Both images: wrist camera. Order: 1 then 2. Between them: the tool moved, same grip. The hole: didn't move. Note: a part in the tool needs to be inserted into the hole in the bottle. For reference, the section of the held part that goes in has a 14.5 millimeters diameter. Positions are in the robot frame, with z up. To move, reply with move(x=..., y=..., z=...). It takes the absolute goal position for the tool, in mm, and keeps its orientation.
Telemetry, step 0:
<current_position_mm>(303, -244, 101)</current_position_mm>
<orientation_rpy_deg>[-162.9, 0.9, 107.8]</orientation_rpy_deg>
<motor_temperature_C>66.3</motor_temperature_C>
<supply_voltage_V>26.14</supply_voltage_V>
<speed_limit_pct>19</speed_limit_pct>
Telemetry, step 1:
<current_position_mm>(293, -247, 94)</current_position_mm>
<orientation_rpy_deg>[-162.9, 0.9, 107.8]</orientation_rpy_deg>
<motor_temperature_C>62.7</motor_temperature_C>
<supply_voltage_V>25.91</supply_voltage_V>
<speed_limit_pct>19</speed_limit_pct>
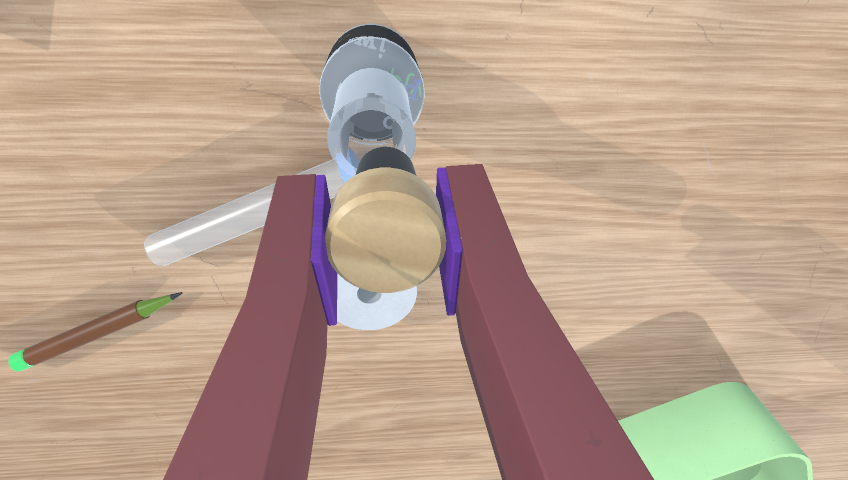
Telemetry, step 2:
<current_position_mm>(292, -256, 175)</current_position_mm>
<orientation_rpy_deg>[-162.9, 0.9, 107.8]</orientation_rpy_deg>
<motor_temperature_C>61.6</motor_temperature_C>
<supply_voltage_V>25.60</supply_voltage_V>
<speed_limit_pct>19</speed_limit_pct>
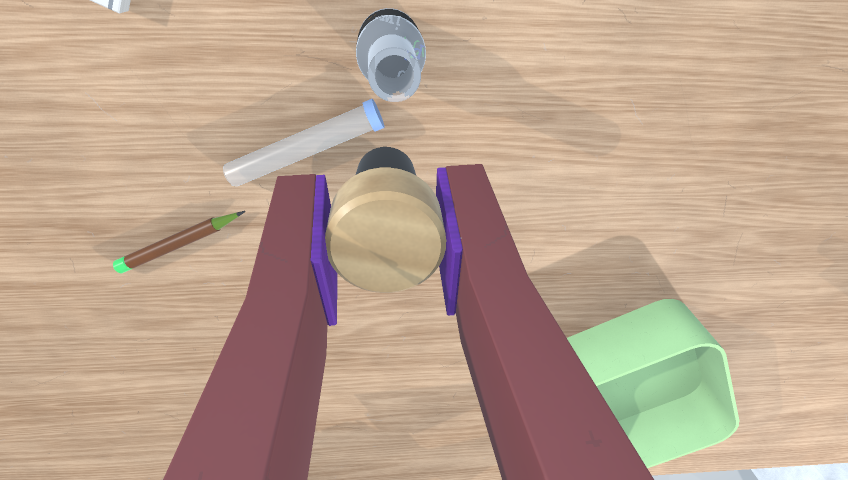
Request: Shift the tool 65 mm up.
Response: move(x=292, y=-256, z=240)
